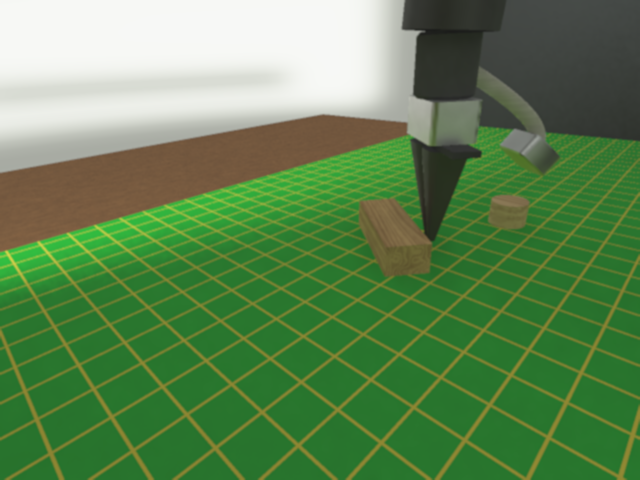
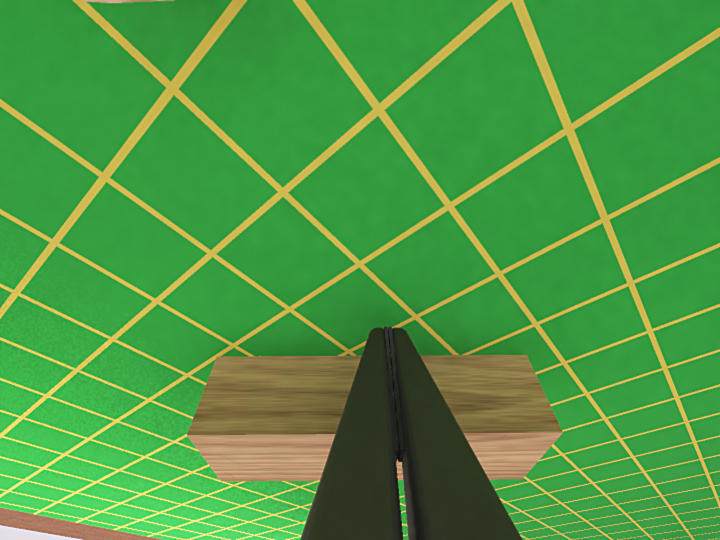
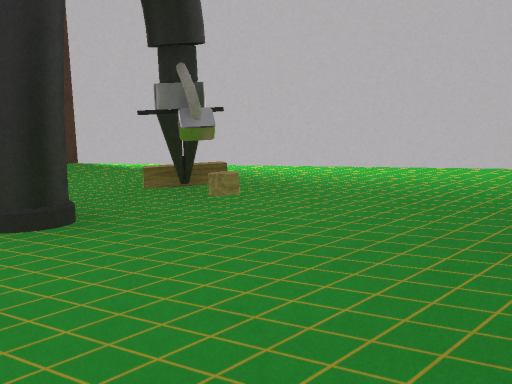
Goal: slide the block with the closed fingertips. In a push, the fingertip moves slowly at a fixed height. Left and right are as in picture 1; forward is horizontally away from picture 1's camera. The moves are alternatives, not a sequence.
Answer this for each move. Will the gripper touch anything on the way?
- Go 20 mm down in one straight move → Yes
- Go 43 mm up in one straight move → No
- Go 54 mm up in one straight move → No
